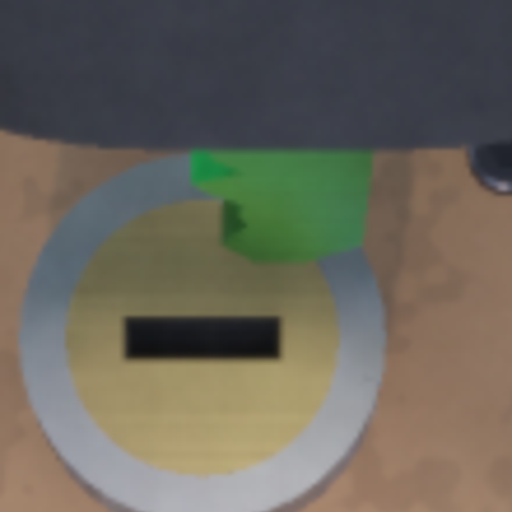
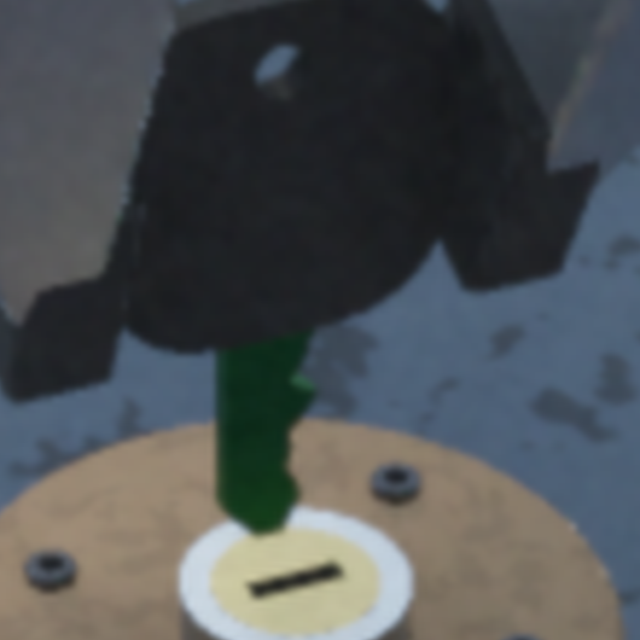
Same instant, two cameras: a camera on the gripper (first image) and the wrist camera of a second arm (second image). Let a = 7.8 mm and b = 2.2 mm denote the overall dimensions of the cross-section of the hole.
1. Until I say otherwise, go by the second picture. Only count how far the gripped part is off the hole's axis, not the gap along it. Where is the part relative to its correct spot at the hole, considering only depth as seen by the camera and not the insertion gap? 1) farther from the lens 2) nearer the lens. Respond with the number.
2

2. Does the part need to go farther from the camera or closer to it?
Farther from the camera, by 3.8 mm.

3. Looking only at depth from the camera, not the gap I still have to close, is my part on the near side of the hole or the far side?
It's on the near side.

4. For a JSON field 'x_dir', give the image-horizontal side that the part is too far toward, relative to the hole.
left

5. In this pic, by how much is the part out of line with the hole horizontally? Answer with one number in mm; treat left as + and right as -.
+2.5 mm
